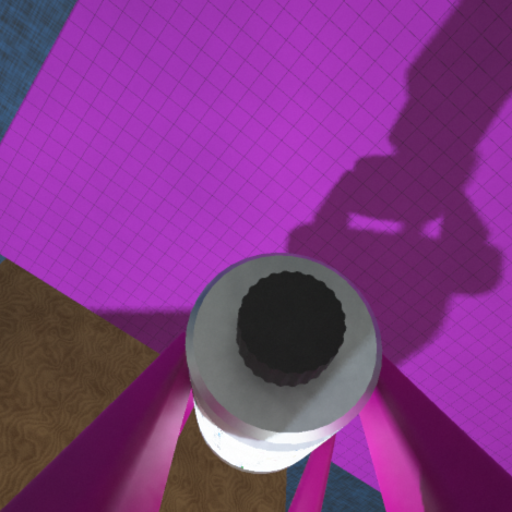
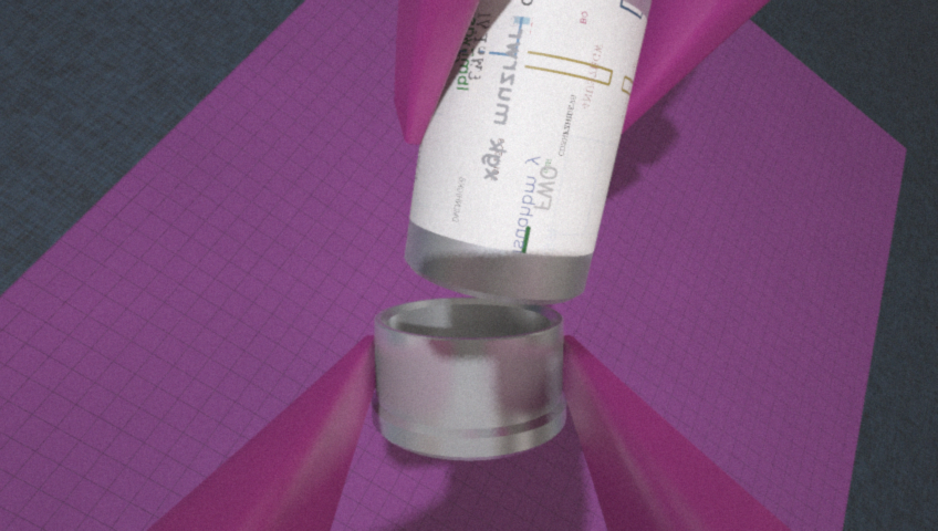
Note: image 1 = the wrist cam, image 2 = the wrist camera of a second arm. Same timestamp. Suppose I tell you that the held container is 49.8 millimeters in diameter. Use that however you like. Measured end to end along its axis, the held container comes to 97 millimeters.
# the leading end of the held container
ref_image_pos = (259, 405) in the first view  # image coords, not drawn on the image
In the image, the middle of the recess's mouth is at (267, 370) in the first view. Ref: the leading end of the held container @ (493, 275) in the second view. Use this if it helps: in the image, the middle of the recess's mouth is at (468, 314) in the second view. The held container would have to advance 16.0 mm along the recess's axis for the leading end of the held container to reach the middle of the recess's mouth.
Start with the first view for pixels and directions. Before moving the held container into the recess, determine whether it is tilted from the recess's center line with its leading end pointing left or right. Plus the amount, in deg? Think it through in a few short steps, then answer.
Leading end at (259, 405)
50 mm back along its center line: (272, 373)
If it were straight, that would be at (256, 345)
The difference has a component of 14.7 px right
At about 3.19 px/mm, that's 14.7 / 3.19 = 4.6 mm
Its tail end leans asin(4.6 / 50) = 5° that way, so its leading end points left
Final answer: left, 5°
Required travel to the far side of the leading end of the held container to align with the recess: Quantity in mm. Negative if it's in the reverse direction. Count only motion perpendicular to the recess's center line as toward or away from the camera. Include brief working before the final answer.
The first view: leading end at (259, 405), recess at (267, 370)
The second view: leading end at (493, 275), recess at (468, 314)
Let g be the gap along the axis, d the offset away from the first view's camera, and s the offset to the right in the first view
s ≈ -3.9 mm
In the first view it looks -13.6 mm out along the axis: 0.43 g + 0.9 d + 0.02 s = -13.6
In the second view it looks 10.8 mm out along the axis: 0.98 g + 0.2 d + 0.1 s = 10.8
Solving: g = 16.0 mm, d = -22.7 mm
Final answer: 22.7
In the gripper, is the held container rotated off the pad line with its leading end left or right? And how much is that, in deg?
left, 6°
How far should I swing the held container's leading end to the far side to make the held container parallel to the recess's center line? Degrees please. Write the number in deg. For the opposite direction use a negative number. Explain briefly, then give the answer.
Leading end at (259, 405)
50 mm back along its center line: (272, 373)
If it were straight, that would be at (256, 345)
The difference has a component of 26.4 px to the near side
At about 2.92 px/mm, that's 26.4 / 2.92 = 9.0 mm
Its tail end leans asin(9.0 / 50) = 10° that way, so its leading end points to the far side
Final answer: -10
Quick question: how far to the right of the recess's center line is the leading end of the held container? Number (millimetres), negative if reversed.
-3.9
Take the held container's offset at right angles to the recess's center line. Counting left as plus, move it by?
-3.9 mm
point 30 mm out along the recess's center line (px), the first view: (267, 337)
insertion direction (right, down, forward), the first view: [0.02, 0.62, 0.78]
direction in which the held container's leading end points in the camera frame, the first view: [-0.08, 0.47, 0.88]
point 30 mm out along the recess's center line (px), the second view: (468, 221)
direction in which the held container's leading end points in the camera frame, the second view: [-0.16, 0.96, 0.24]
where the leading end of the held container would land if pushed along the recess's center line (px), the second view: (492, 331)
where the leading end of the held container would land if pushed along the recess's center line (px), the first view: (260, 420)
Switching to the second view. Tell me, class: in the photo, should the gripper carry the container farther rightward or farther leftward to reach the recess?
It should carry it farther leftward.
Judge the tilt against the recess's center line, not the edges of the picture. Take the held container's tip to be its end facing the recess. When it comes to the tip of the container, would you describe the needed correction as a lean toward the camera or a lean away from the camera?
Toward
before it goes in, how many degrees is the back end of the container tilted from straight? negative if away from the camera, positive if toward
+7°
